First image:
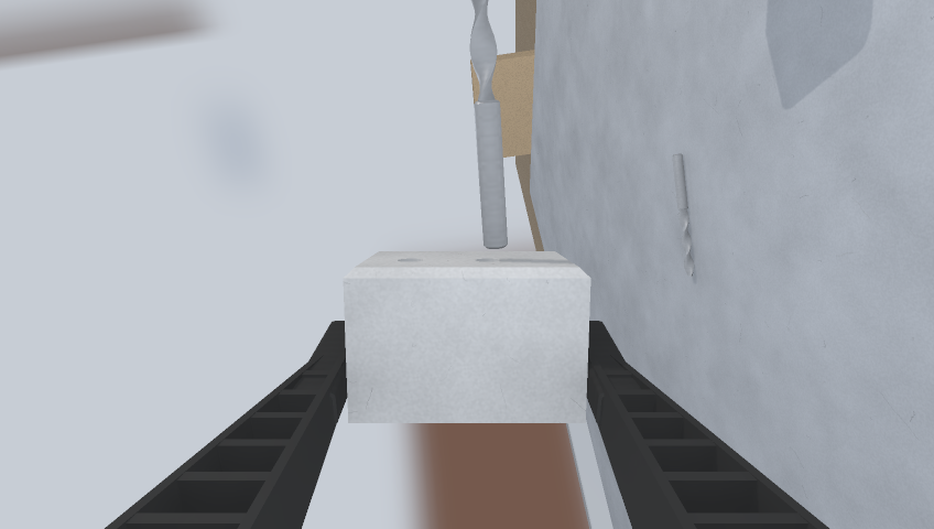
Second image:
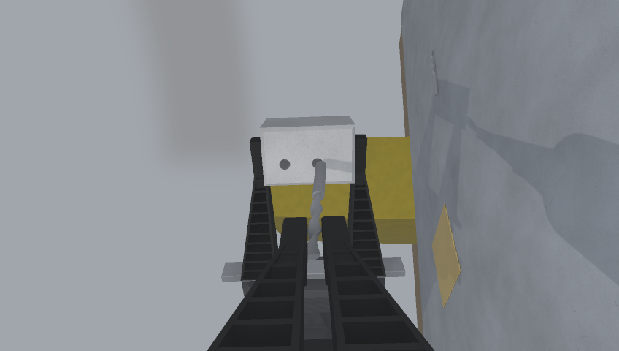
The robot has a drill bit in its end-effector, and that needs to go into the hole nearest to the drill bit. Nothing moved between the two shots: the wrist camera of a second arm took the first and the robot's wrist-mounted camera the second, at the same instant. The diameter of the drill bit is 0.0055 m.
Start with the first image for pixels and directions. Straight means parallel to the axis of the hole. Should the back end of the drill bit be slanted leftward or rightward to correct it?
It should be slanted rightward.
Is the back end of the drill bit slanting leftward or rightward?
It slants leftward.
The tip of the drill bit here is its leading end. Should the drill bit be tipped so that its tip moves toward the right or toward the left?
Its tip should move toward the left.
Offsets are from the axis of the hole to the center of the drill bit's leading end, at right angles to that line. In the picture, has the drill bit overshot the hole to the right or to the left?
It has overshot to the right.
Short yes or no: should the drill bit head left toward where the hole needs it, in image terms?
Yes
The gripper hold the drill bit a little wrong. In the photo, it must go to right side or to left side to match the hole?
Left side
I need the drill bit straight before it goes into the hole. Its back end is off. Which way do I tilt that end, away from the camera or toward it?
Away from the camera.
